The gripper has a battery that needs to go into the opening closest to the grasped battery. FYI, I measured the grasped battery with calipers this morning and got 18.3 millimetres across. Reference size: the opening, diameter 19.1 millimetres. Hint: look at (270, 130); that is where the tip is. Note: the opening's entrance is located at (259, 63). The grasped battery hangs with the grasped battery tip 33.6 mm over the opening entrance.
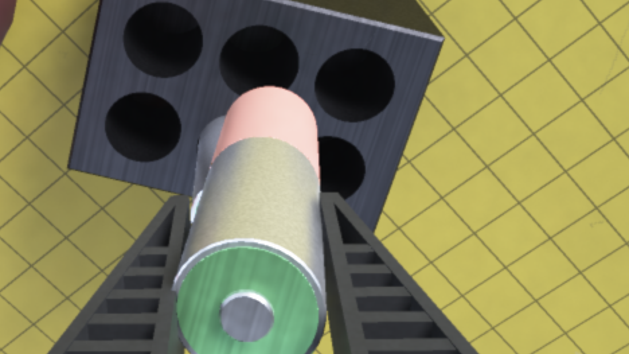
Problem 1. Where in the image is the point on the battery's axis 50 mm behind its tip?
(254, 251)
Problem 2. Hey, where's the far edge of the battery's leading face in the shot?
(272, 174)
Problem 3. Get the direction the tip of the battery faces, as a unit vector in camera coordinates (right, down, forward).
[0.13, -0.22, 0.97]
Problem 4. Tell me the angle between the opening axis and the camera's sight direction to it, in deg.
21°
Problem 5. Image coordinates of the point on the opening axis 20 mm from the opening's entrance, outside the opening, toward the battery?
(261, 96)
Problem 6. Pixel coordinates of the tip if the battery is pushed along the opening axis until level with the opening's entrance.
(265, 69)
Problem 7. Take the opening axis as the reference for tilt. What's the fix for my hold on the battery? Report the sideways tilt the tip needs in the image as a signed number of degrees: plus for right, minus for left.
-4°
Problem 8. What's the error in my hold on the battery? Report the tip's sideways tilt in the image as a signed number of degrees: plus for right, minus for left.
4°
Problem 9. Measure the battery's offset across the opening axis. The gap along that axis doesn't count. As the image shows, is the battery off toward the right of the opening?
Yes
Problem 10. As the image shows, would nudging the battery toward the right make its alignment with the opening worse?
Yes
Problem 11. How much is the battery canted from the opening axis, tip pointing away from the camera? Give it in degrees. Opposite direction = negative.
7
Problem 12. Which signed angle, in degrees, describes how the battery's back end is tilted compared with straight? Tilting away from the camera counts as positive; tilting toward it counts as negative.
-7°
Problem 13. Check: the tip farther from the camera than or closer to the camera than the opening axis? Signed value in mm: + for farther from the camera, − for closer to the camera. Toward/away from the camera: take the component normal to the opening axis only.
1.7
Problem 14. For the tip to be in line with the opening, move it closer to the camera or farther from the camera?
closer
